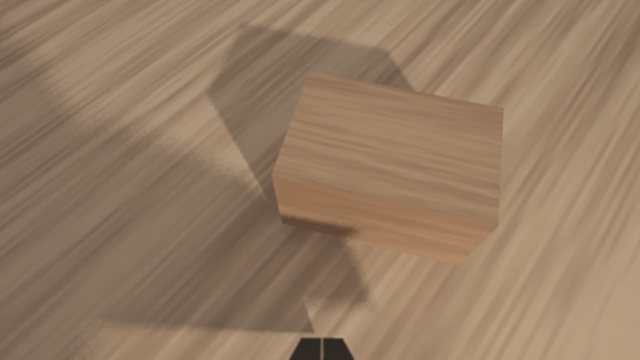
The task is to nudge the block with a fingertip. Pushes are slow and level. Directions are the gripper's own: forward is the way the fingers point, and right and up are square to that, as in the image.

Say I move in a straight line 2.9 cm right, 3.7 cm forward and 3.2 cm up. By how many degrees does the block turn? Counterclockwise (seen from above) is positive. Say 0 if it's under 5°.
24

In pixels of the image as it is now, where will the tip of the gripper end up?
(411, 194)

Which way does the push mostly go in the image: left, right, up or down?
up

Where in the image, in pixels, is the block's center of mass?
(384, 169)

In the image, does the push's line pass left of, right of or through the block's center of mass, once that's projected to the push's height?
Right of it

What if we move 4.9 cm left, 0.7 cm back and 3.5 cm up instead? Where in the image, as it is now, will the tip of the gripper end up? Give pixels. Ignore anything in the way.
(105, 250)
